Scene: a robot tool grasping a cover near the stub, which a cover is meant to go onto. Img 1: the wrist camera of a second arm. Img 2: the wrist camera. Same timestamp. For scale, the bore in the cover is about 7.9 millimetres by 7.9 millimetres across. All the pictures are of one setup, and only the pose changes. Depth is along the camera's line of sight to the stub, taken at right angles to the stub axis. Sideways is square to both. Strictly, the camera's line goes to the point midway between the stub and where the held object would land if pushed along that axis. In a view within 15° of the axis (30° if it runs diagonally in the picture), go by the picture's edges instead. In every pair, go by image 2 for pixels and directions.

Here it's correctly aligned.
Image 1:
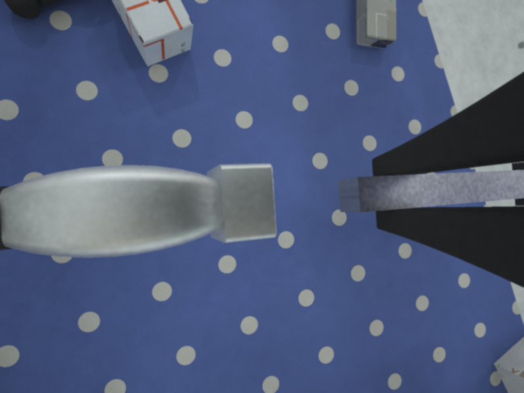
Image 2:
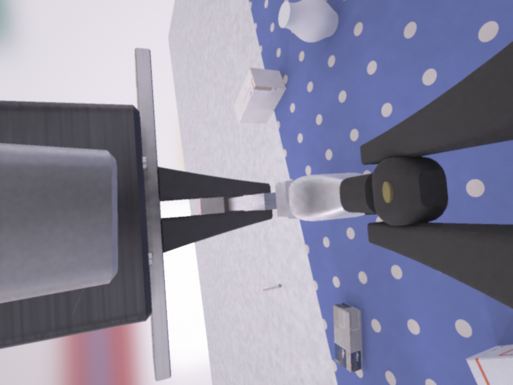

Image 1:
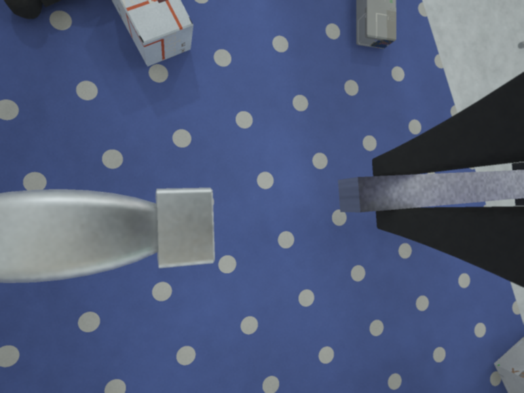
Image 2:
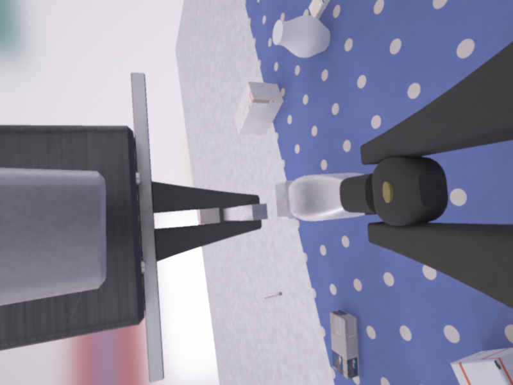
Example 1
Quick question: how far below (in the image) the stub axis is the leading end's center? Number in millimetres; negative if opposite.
-4
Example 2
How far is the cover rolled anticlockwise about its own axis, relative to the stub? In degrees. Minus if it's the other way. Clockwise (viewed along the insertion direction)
0
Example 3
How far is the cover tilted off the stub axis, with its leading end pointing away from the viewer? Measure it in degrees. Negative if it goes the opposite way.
-1

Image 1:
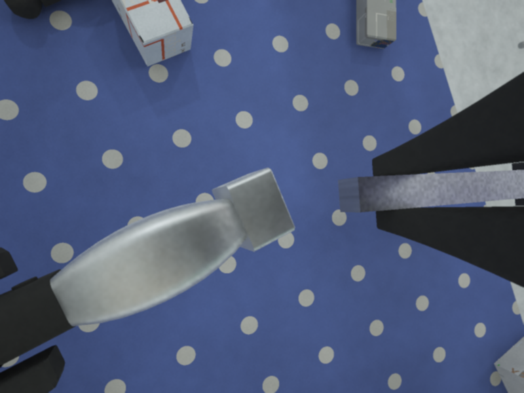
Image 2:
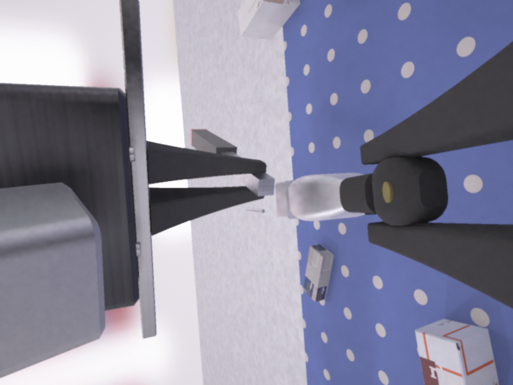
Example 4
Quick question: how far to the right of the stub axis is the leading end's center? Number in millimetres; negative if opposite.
+4
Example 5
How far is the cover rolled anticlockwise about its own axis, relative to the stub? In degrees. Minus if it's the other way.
0
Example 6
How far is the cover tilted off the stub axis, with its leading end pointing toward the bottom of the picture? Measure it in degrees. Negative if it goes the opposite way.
+20

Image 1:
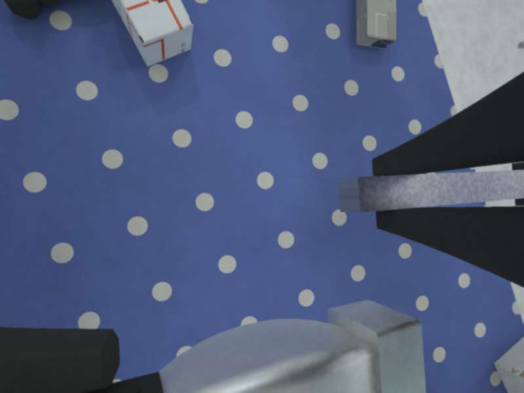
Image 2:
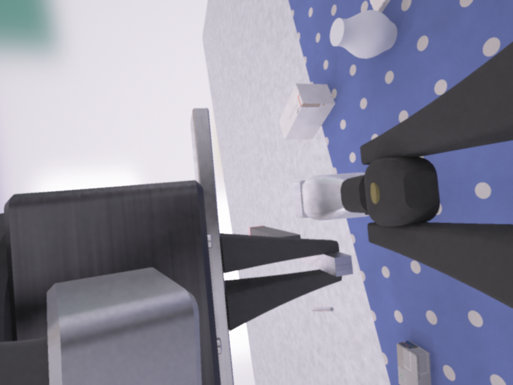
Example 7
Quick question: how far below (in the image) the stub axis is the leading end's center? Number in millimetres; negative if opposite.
-23
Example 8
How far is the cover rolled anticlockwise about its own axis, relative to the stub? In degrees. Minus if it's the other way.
-1
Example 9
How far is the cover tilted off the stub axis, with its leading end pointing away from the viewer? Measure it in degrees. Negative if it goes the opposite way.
+3

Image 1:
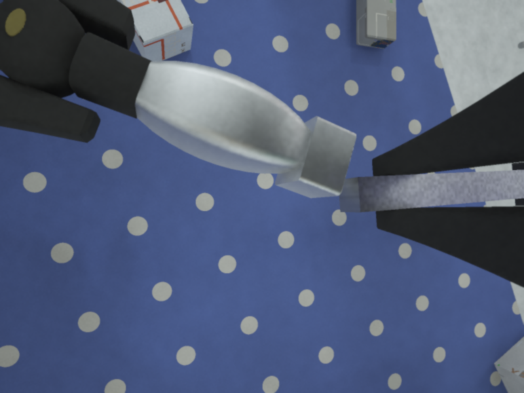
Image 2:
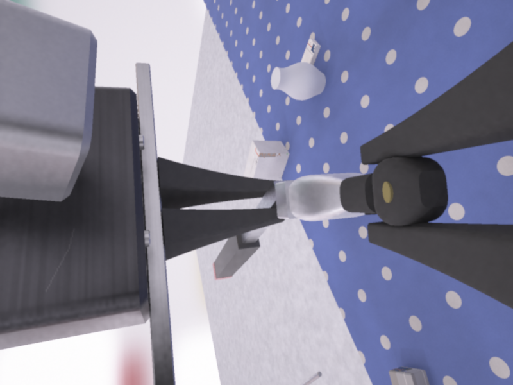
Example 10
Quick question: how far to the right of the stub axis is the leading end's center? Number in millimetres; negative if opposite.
+5
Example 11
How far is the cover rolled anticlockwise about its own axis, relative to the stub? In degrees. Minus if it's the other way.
0
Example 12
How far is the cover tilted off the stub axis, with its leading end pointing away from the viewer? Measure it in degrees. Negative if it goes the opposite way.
+14
